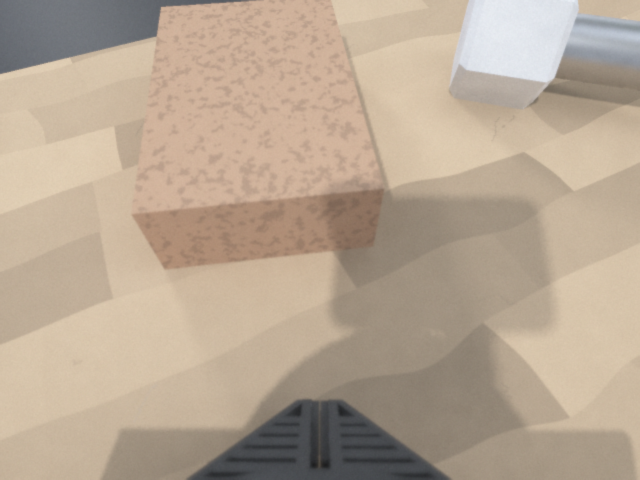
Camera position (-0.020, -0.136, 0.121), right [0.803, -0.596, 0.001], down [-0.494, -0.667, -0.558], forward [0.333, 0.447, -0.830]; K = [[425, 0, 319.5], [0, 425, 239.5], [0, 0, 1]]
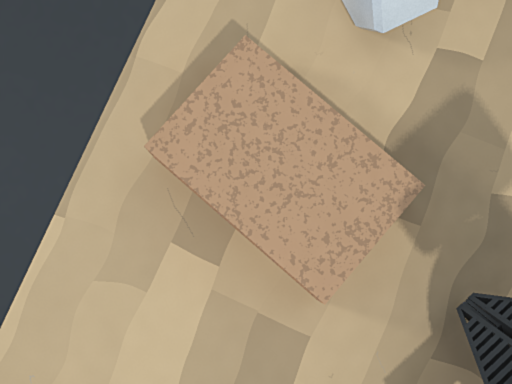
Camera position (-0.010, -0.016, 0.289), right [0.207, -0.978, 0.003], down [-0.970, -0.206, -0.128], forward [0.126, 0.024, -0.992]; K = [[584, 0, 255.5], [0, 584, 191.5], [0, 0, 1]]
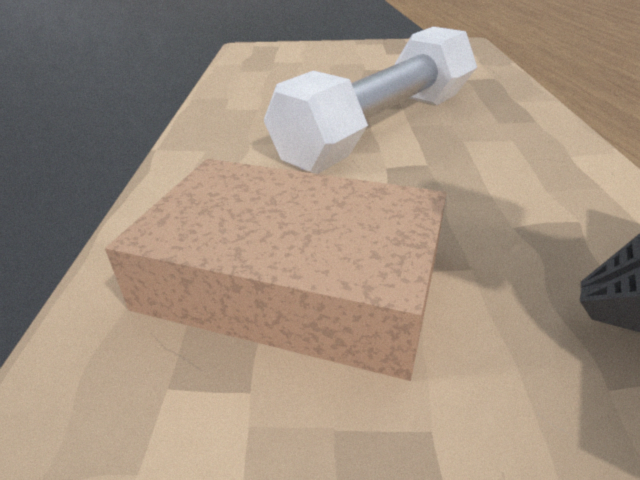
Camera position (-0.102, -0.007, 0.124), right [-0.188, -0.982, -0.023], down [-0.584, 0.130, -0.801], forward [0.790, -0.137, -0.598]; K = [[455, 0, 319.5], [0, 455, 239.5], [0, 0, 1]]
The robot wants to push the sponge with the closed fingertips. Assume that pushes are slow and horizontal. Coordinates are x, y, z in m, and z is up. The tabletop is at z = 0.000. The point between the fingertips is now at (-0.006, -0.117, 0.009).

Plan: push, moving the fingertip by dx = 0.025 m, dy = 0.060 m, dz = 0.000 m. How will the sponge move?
It slides along with almost no turn.

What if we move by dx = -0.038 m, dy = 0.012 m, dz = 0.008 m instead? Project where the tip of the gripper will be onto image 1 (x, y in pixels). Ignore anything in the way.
(144, 469)
